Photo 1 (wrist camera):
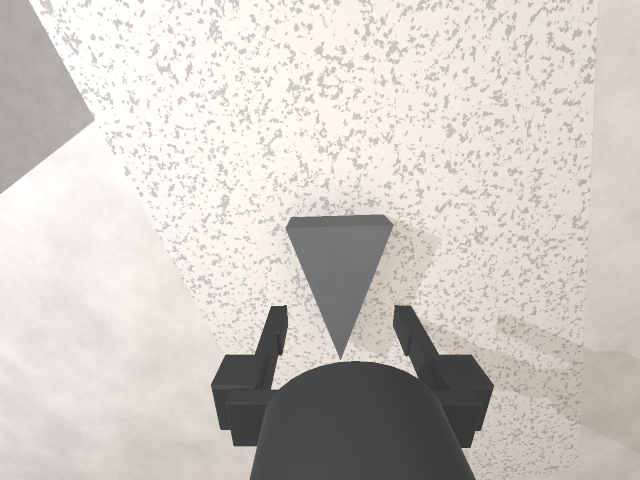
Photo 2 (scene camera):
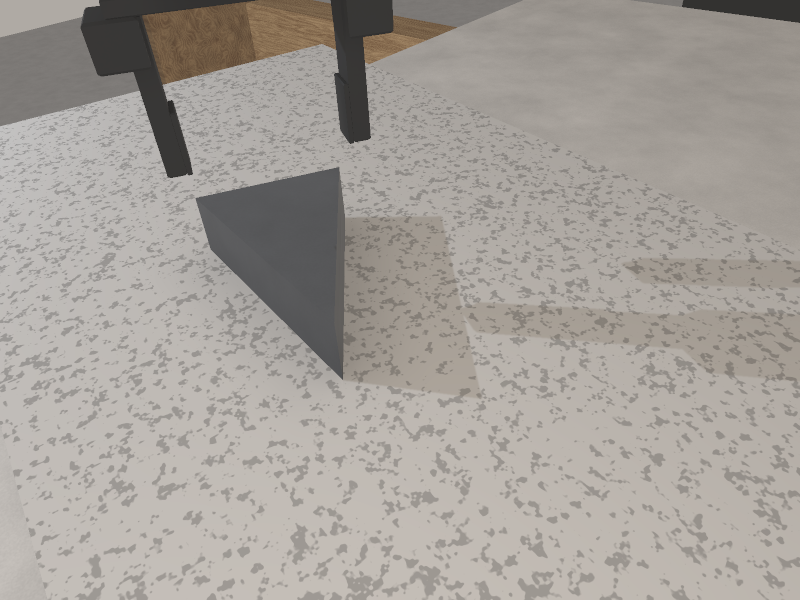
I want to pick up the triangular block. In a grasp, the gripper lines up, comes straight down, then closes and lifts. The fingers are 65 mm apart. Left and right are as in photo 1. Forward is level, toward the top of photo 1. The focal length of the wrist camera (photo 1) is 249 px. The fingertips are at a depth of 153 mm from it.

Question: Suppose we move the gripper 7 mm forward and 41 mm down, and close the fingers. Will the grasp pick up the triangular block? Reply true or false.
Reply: true

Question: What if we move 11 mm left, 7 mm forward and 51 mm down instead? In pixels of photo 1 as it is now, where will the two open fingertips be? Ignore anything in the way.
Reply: (282, 268) and (363, 267)
